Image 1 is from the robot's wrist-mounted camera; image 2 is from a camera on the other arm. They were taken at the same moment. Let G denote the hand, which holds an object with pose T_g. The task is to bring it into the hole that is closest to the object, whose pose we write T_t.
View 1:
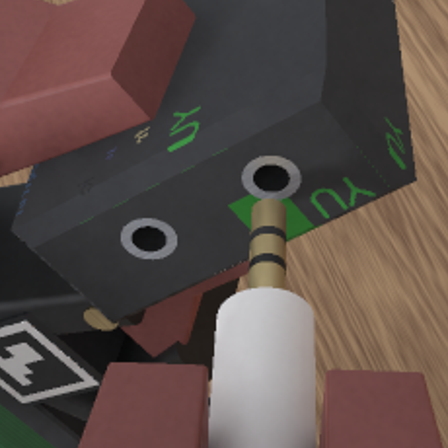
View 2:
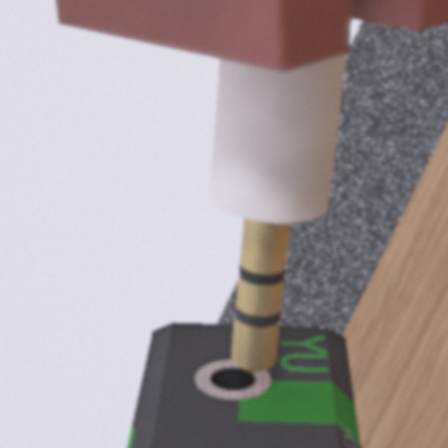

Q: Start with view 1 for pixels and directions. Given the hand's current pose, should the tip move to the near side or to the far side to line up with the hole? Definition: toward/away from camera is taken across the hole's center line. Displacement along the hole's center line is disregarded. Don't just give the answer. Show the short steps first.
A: View 1: tip at (269, 207), hole at (271, 178)
View 2: tip at (253, 363), hole at (232, 379)
Let g be the gap along the axis, d the offset away from view 1's camera, and s the offset to the right in view 1
s ≈ -0.1 mm
In view 1 it looks 2.9 mm out along the axis: 0.66 g + 0.75 d = 2.9
In view 2 it looks 1.2 mm out along the axis: 0.86 g - 0.31 d + 0.41 s = 1.2
Solving: g = 2.2 mm, d = 2.0 mm
Final answer: near side
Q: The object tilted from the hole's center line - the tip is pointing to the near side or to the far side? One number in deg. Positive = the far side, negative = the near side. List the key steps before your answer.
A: Tip at (269, 207)
20 mm back along its center line: (263, 376)
If it were straight, that would be at (260, 368)
The difference has a component of 7.9 px to the far side
At about 7.71 px/mm, that's 7.9 / 7.71 = 1.0 mm
Its rear end leans asin(1.0 / 20) = 3° that way, so its tip points to the near side
Final answer: -3
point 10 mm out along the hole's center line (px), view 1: (267, 249)
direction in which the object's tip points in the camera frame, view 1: [-0.02, -0.59, 0.81]
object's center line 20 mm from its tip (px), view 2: (276, 121)
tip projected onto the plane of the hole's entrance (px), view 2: (252, 388)
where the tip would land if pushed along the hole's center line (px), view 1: (270, 192)
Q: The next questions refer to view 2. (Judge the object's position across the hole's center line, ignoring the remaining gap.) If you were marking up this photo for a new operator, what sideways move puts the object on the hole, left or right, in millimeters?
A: Left, 1.5 mm
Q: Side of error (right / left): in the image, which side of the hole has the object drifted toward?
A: Right
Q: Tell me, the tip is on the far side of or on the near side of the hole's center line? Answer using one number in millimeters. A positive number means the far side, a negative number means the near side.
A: -1.2
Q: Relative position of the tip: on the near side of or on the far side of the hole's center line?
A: near side
